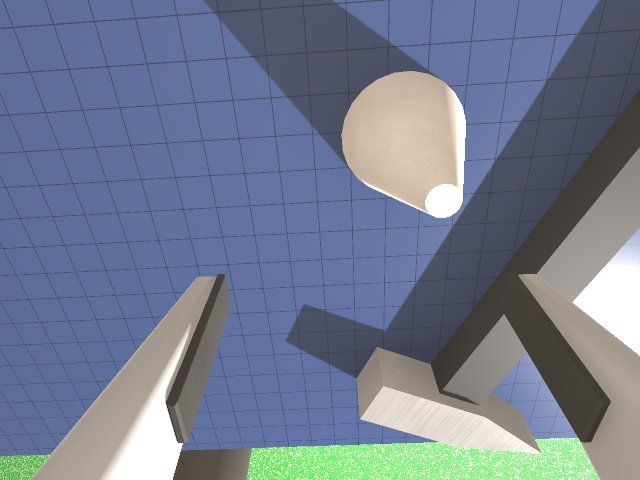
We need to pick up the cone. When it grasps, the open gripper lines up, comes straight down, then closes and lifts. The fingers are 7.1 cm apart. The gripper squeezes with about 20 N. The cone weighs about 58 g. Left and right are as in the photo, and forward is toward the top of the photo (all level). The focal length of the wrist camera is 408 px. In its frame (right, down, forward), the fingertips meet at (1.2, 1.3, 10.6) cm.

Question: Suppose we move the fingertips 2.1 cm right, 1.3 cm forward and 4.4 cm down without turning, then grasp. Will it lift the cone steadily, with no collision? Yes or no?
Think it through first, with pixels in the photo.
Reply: Open fingertips: (312, 181) and (523, 179)
Their height above the table: 4.8 cm
Way in: clear.
The fingers overlap it by 2.2 cm from their tips.
Width at the pads: 2.3 cm
Once gripped, the pads press on it about 15° from head-on.
Weight: about 58 g
Center of mass: (412, 151), 0.2 cm horizontally from the middle of where it's gripped
The pads can hold that.
Answer: Yes
